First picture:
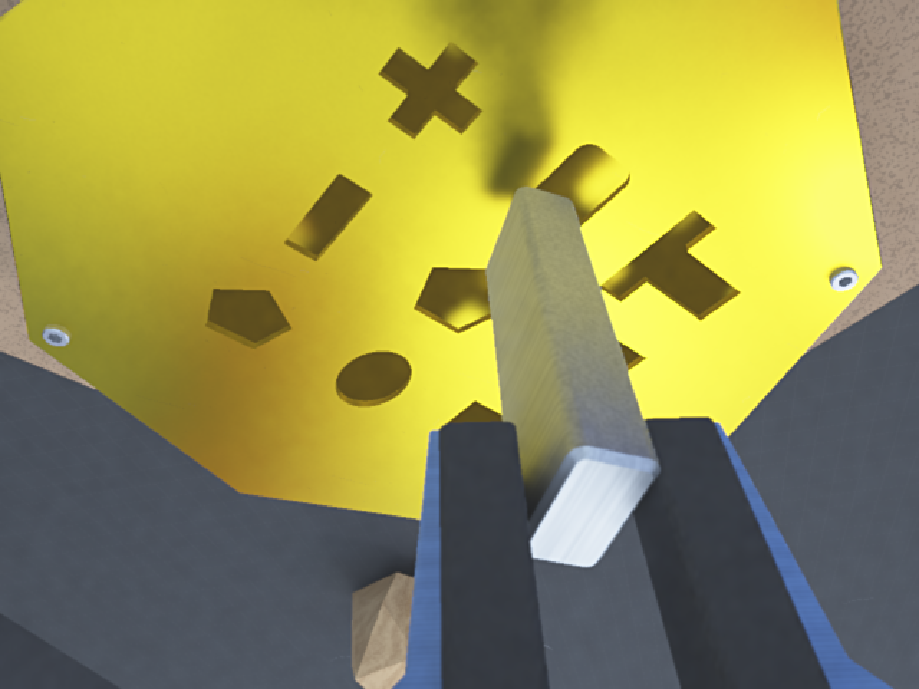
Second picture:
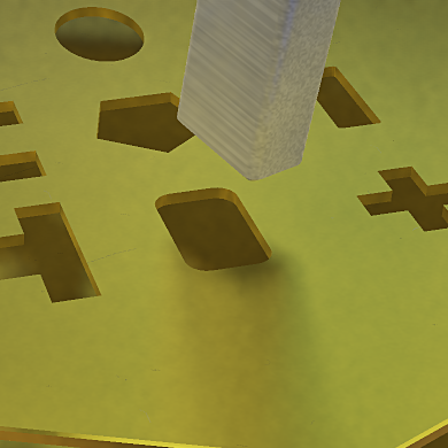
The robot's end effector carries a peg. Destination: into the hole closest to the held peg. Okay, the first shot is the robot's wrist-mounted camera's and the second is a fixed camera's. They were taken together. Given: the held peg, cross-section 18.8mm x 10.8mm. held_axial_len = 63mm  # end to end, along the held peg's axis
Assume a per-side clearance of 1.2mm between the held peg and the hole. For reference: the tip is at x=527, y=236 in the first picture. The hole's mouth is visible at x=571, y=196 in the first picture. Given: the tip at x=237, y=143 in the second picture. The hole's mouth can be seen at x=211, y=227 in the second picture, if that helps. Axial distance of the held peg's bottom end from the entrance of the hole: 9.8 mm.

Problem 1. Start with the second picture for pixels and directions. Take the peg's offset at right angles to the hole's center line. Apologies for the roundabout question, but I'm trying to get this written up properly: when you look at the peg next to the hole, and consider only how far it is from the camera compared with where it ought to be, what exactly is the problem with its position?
It's too far from the camera
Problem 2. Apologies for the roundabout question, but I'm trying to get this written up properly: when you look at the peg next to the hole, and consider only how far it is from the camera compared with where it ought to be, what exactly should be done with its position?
Move it closer to the camera
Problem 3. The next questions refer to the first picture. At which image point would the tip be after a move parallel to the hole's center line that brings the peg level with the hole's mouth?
x=523, y=204
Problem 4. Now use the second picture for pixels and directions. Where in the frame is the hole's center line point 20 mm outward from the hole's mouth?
x=218, y=109
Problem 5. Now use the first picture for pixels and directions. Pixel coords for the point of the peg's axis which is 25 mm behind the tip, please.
x=544, y=317
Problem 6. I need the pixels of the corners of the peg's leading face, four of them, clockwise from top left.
x=521, y=188, x=568, y=201, x=533, y=280, x=489, y=268
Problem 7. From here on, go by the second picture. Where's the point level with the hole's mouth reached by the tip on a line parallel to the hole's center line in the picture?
x=233, y=198
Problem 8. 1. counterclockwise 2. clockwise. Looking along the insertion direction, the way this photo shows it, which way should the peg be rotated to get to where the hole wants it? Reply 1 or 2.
2
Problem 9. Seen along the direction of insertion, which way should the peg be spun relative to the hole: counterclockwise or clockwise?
It should be spun clockwise.
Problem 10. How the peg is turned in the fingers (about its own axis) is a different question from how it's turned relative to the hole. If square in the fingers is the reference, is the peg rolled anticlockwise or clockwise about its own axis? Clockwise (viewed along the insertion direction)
clockwise
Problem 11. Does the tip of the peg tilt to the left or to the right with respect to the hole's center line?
left
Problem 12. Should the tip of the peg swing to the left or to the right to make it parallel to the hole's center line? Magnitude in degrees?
right, 6°
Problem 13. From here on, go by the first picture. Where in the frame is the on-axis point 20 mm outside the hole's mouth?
x=585, y=264
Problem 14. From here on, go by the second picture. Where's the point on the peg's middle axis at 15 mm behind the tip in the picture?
x=255, y=58
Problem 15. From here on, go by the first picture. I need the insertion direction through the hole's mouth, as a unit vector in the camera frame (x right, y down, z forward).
[-0.01, -0.71, 0.70]
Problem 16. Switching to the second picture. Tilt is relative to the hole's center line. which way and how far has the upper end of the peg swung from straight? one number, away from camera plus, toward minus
-5°
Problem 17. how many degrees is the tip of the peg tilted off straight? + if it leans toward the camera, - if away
-5°
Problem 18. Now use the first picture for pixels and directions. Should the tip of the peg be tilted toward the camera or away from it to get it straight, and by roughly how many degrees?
Toward the camera, 8°
